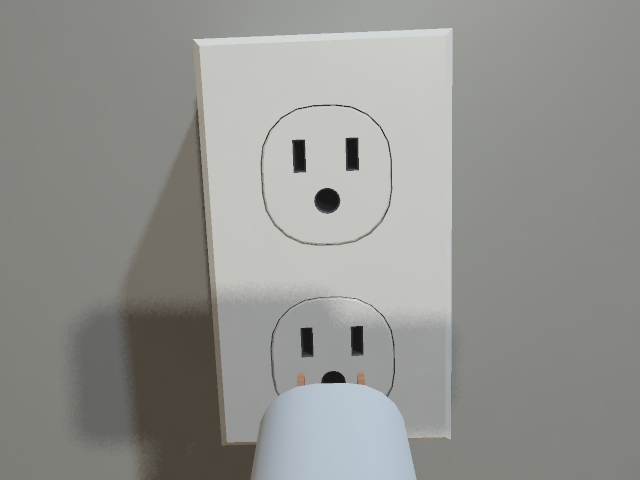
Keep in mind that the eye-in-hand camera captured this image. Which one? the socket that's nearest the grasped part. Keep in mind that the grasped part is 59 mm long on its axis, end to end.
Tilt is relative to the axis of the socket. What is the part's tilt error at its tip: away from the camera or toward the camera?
The tip is off by 6° toward the camera.

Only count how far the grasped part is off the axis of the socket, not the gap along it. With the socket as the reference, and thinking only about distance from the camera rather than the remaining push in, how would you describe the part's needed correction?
Closer to the camera

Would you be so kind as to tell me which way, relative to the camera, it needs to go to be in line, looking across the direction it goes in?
Toward the camera

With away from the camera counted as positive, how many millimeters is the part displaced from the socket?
0.9 mm
